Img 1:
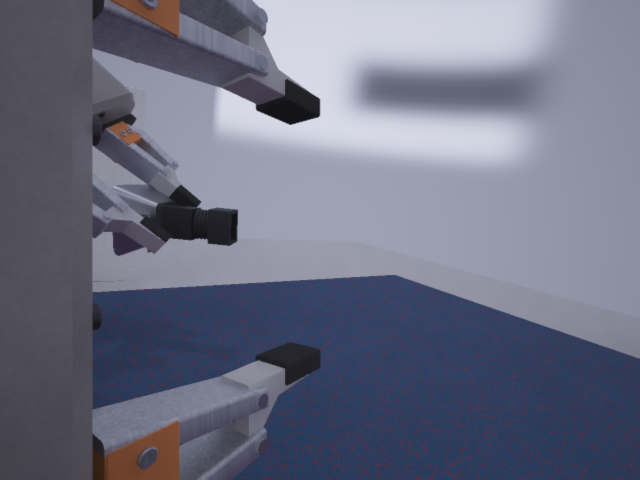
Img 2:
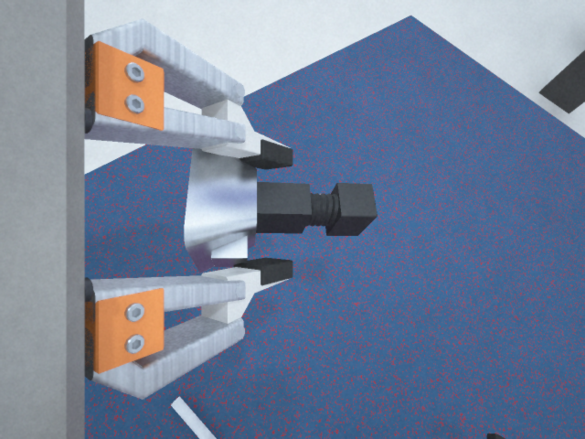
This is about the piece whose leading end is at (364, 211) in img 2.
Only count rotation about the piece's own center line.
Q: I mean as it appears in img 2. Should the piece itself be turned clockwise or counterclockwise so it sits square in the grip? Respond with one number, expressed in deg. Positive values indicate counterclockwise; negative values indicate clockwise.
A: -23.3
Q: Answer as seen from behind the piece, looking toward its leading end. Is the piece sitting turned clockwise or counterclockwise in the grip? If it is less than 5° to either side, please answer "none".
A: counterclockwise
